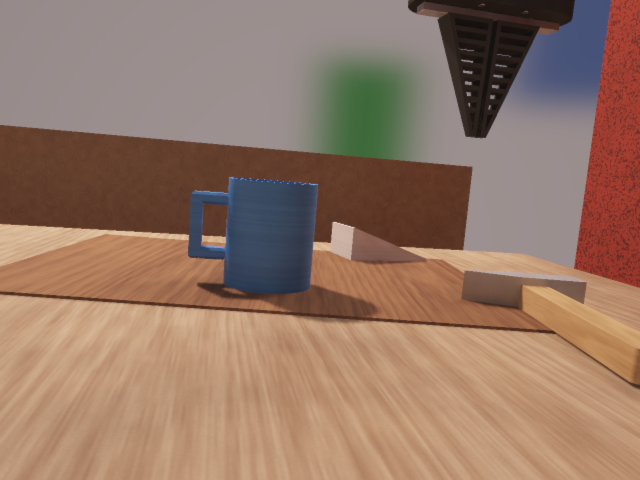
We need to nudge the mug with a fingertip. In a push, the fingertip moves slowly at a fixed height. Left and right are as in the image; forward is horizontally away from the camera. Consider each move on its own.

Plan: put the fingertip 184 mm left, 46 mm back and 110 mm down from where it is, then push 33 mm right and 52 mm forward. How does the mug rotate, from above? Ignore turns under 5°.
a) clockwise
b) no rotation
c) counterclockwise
c

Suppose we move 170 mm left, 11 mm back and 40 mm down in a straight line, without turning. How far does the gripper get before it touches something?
All the way

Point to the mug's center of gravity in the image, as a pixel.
(261, 239)

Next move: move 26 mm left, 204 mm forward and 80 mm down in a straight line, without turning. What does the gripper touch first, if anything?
Nothing

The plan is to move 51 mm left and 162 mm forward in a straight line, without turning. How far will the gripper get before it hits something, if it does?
All the way

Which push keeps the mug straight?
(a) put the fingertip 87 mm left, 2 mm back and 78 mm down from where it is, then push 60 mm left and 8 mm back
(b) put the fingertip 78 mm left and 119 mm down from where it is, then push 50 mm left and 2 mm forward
(b)
